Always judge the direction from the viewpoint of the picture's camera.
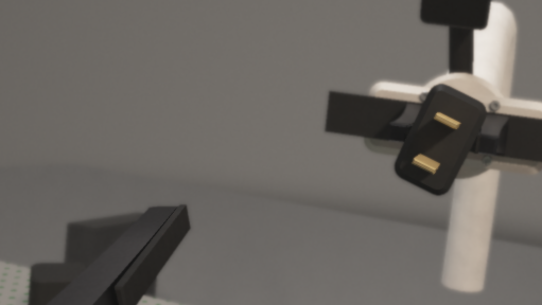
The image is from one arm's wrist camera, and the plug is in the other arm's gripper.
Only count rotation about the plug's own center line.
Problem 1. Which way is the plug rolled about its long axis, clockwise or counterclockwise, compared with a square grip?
clockwise
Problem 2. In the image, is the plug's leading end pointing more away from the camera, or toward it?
toward
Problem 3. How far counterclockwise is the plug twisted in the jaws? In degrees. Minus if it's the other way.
-18.6
